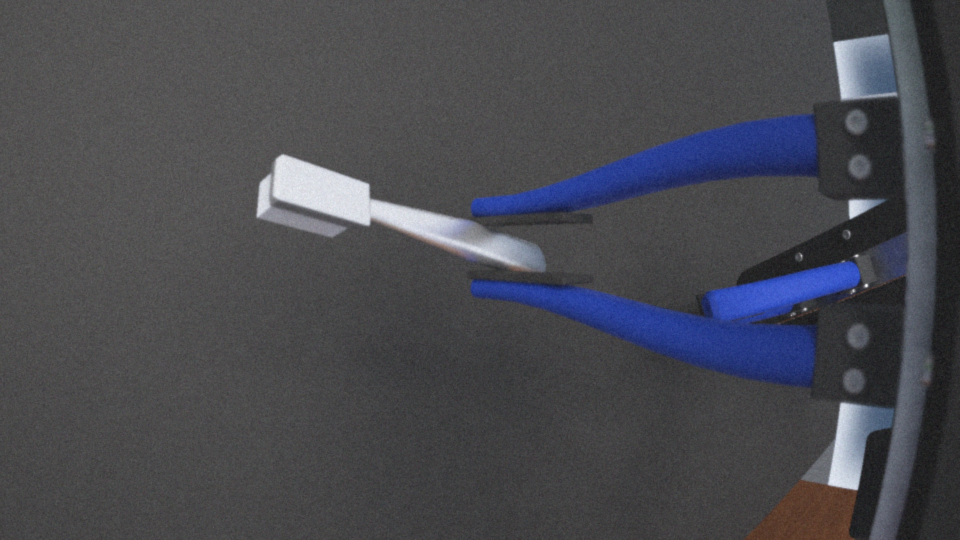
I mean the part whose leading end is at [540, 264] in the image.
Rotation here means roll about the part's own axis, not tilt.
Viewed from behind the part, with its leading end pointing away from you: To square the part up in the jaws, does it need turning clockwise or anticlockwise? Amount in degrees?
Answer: Clockwise, 18.1 degrees
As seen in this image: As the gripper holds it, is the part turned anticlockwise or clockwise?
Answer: Anticlockwise
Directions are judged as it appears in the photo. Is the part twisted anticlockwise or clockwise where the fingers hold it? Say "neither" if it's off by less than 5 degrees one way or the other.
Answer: Anticlockwise
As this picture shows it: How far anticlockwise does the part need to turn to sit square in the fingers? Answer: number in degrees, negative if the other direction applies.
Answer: -18.1
